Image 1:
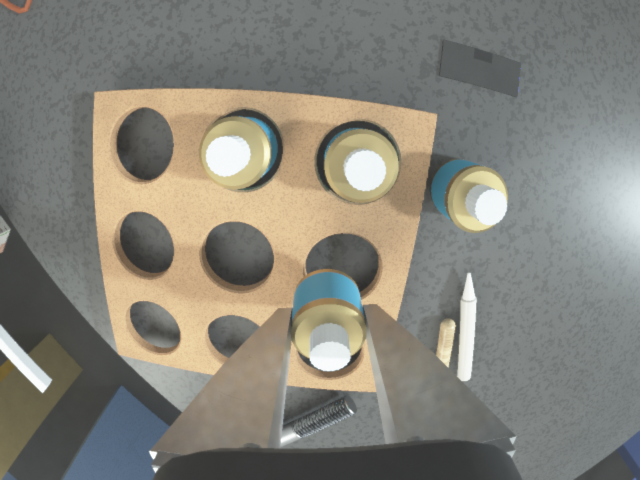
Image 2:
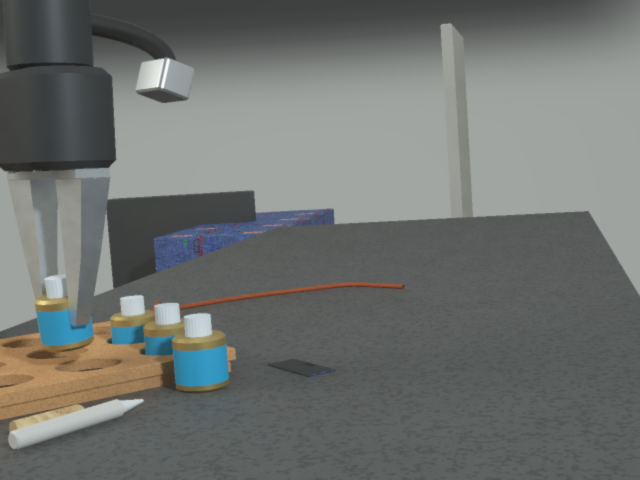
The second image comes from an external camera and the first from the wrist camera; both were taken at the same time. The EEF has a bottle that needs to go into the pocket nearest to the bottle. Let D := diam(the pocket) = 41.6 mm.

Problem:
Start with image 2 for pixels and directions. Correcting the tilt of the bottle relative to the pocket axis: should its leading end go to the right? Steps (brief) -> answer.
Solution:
Leading end at [68, 345]
30 mm back along its center line: [61, 301]
If it were straight, that would be at [64, 300]
The difference has a component of 3.1 px to the left
At about 1.59 px/mm, that's 3.1 / 1.59 = 1.9 mm
Its rear end leans asin(1.9 / 30) = 4° that way, so its leading end points to the right
=> no
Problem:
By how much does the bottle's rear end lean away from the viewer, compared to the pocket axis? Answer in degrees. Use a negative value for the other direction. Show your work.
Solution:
If it were straight, the bottle would be seen about 80° from end-on
It's seen about 76° from end-on
Its rear end leans 80 - 76 = 4° toward the viewer, so its leading end points away from the viewer
=> -4
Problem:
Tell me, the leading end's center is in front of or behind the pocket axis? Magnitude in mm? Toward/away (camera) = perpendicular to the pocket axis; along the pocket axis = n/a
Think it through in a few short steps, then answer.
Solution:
Image 2: leading end at [68, 345], pocket at [89, 363]
Image 1: leading end at [326, 295], pocket at [342, 270]
Let g be the gap along the axis, d the offset away from image 2's camera, and s the offset to the right in image 2
s ≈ -11.6 mm
In image 2 it looks 13.3 mm out along the axis: 0.98 g + 0.2 d = 13.3
In image 1 it looks -10.0 mm across the axis (right is positive): -0.83 d + 0.56 s = -10.0
Solving: g = 12.7 mm, d = 4.2 mm
=> 4.2 mm behind
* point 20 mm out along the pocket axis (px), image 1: [344, 287]
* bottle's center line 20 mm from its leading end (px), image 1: [327, 318]
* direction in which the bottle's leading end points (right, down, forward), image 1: [-0.02, -0.41, 0.91]
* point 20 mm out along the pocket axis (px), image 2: [86, 333]
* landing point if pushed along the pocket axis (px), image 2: [70, 364]
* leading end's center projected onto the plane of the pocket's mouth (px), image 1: [326, 284]
